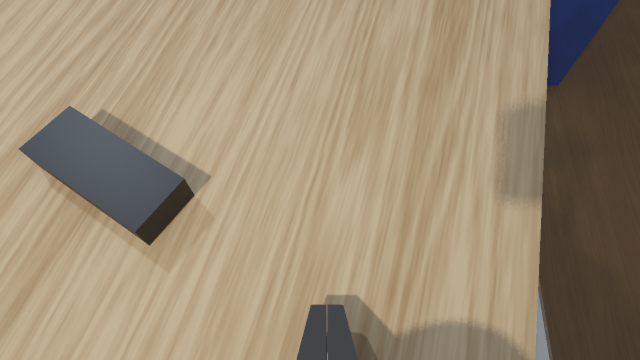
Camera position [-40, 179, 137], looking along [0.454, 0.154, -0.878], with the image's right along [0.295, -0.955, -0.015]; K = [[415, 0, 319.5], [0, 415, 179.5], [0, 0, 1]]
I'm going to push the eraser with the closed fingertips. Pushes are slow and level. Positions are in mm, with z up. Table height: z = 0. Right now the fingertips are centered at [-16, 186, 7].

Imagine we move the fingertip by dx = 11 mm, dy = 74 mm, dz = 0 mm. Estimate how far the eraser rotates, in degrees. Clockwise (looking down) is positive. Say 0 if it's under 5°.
9

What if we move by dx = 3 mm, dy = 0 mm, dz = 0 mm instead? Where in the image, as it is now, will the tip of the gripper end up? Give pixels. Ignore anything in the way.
[329, 300]

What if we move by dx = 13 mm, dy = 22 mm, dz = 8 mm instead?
[272, 244]
